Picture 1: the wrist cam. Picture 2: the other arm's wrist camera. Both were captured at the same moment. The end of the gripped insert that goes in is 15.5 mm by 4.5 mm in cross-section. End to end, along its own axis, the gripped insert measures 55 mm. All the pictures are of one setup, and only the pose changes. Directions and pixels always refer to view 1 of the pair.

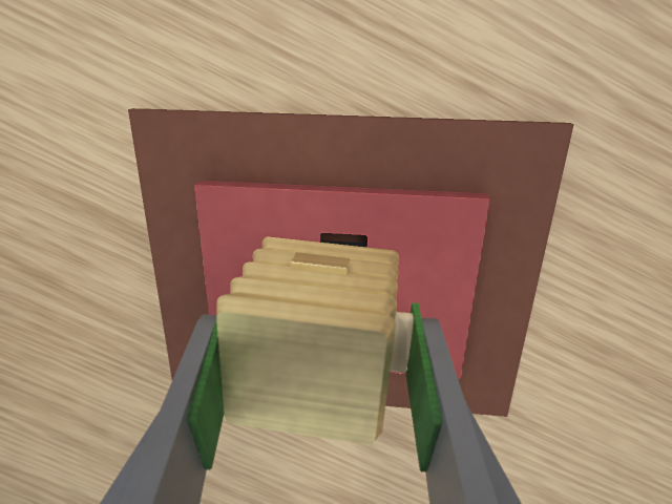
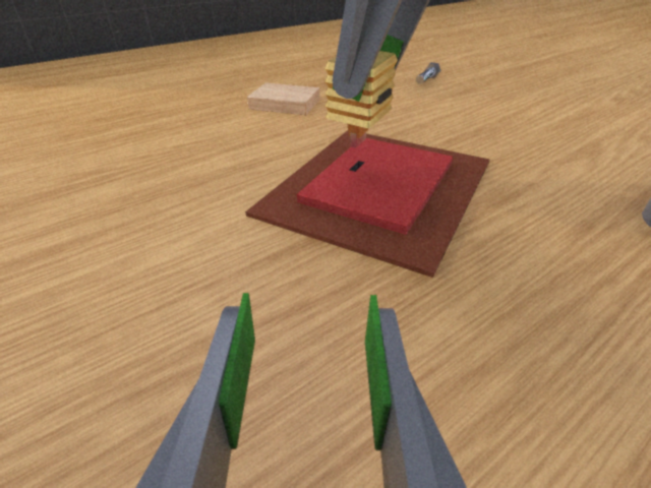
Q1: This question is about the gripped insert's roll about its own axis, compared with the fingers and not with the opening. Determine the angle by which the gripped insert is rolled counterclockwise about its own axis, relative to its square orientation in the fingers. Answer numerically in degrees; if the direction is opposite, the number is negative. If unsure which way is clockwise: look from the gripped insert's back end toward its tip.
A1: -2
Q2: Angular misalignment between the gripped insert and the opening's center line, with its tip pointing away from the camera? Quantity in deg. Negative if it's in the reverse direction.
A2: -2
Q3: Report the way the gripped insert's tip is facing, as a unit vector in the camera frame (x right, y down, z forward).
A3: [0.15, -0.41, 0.90]

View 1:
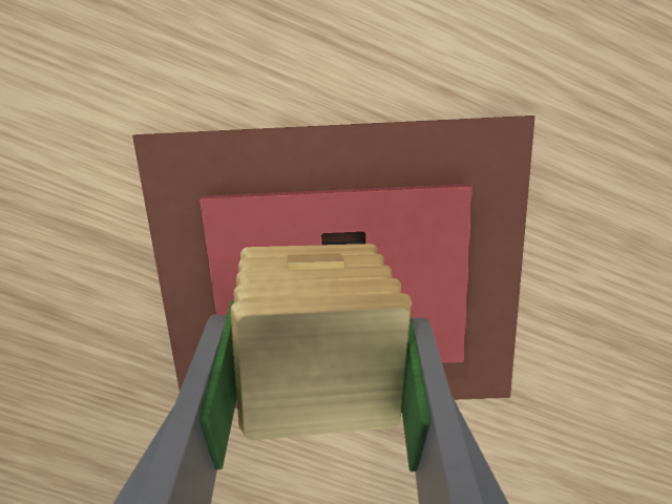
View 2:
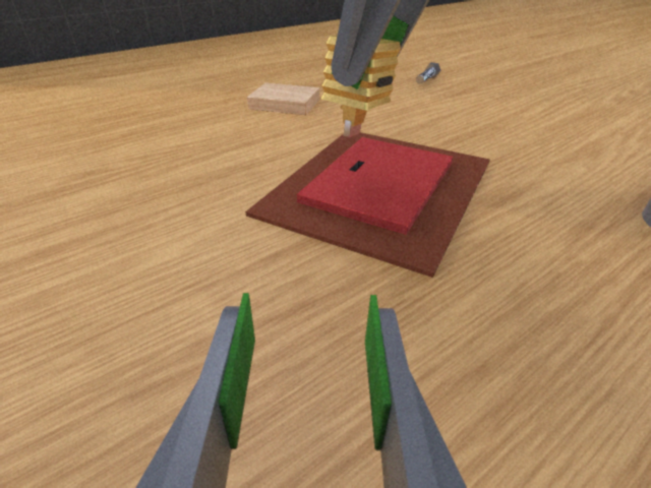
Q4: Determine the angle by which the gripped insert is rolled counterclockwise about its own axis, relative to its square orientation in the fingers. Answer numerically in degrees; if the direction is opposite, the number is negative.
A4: 0
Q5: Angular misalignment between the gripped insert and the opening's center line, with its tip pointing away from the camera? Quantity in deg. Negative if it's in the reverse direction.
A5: -2
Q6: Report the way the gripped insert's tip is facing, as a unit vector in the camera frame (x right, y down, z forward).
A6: [-0.14, -0.34, 0.93]

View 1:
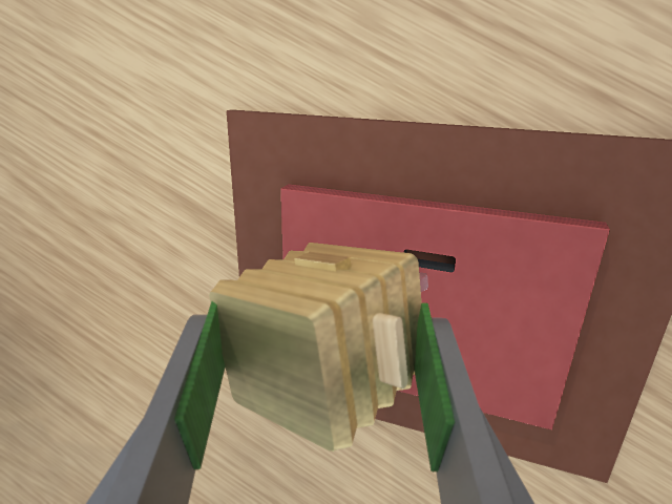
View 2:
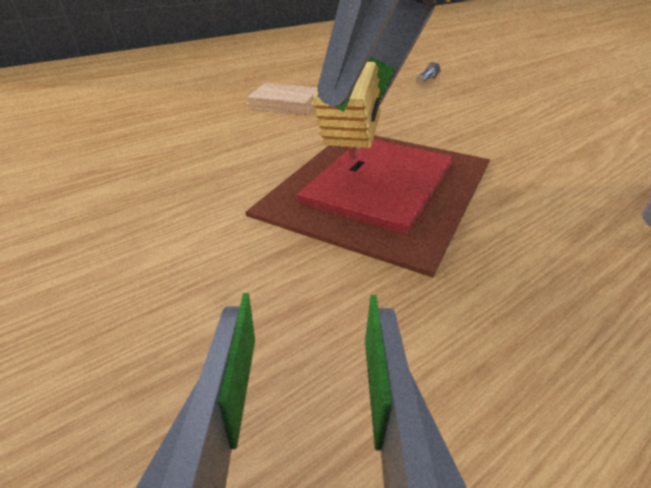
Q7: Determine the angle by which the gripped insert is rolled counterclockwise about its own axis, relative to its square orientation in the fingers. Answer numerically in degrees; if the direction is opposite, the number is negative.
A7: 11
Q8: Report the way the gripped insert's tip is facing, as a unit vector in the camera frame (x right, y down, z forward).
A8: [0.64, -0.30, 0.71]

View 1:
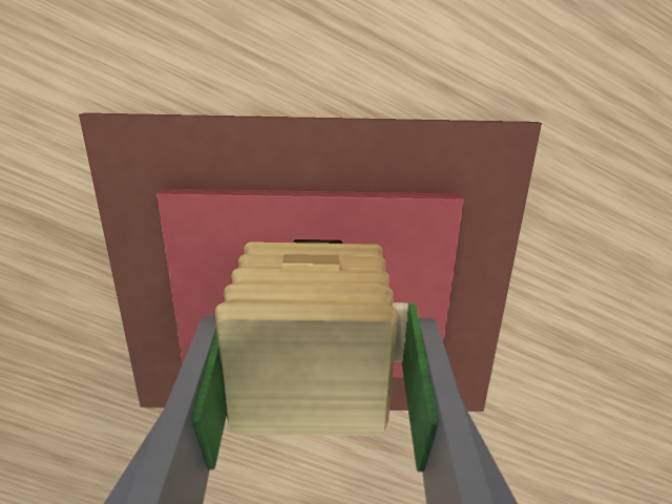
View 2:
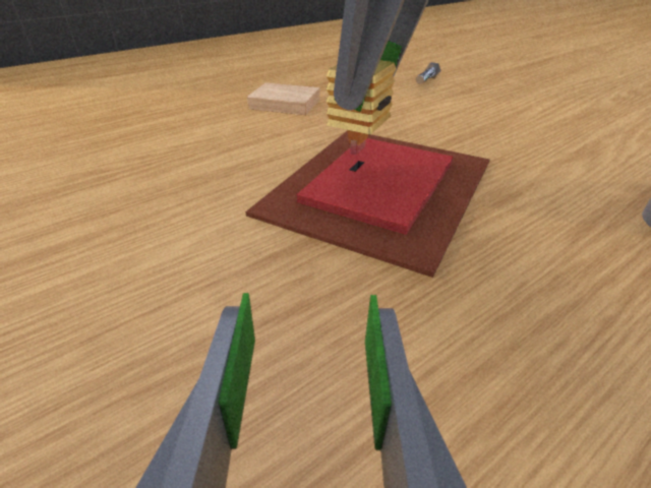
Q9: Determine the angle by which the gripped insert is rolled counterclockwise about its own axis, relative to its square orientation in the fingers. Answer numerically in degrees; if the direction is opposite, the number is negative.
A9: 0
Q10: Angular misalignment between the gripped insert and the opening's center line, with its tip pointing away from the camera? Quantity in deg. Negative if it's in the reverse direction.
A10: 0
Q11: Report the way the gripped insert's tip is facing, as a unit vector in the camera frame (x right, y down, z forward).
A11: [0.00, -0.41, 0.91]

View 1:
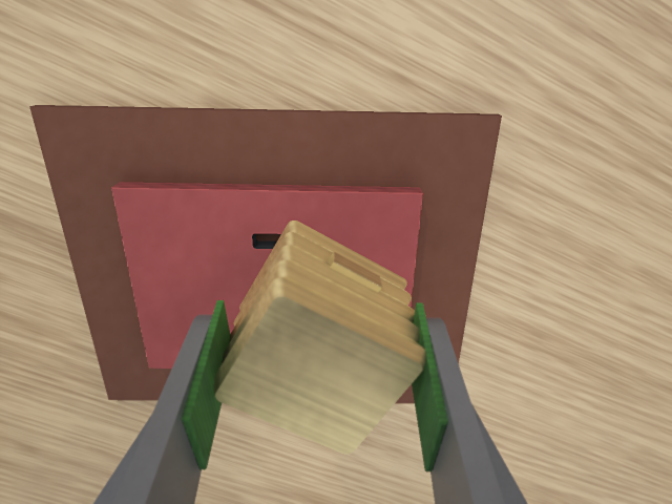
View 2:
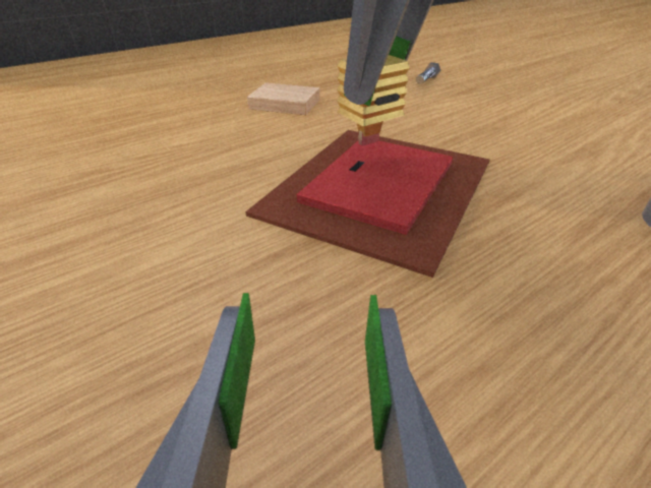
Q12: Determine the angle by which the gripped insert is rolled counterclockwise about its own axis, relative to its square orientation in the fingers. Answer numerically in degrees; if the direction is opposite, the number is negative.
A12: -29
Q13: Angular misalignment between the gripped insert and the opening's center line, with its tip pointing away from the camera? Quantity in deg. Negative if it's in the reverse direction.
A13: 1
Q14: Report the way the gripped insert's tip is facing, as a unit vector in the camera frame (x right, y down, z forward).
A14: [0.00, -0.42, 0.91]
